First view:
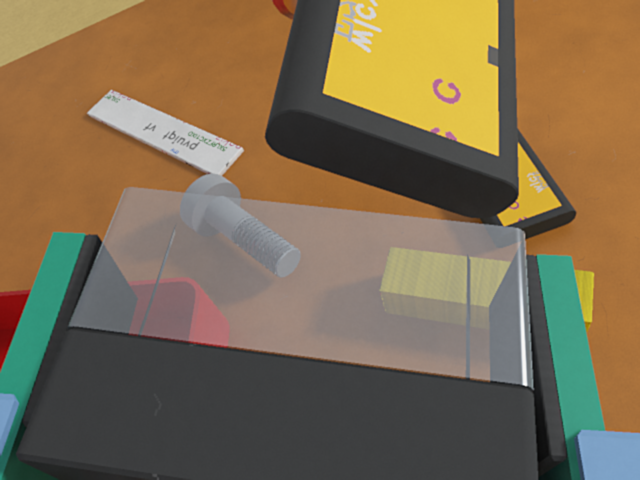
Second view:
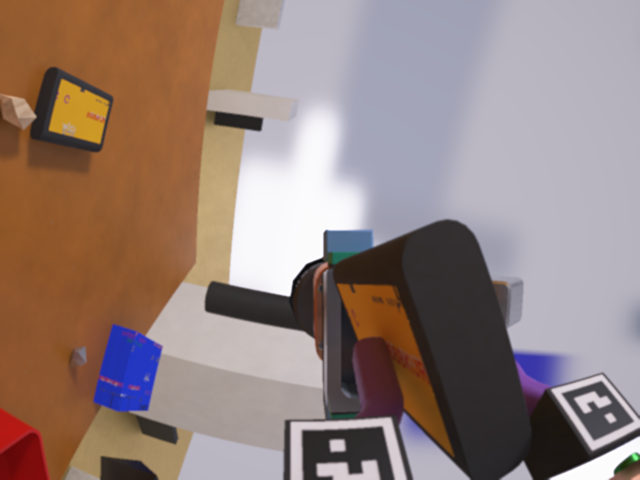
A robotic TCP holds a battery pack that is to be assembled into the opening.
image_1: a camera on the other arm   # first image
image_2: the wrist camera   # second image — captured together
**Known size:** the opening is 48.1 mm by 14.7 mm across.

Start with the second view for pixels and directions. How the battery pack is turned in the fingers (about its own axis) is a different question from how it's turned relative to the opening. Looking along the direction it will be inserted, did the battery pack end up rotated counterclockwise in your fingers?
Yes

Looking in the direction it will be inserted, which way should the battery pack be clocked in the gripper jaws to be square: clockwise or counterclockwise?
Clockwise

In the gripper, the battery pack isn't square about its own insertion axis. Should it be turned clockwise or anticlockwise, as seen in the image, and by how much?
clockwise, 21°

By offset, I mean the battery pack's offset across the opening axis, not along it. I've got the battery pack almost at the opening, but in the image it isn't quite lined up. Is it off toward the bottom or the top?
top

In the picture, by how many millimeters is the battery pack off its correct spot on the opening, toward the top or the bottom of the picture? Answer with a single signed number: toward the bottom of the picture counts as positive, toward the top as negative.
-10.8 mm

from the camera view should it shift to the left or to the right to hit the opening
to the left

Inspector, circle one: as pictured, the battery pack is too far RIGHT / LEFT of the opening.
Right

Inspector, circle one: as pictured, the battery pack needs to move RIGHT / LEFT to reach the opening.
Left

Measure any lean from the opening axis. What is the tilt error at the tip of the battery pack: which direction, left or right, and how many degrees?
Left, 3°

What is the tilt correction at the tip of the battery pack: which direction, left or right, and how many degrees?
Right, 3°

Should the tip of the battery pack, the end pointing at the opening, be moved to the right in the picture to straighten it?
Yes

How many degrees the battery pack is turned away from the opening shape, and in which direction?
21° counterclockwise
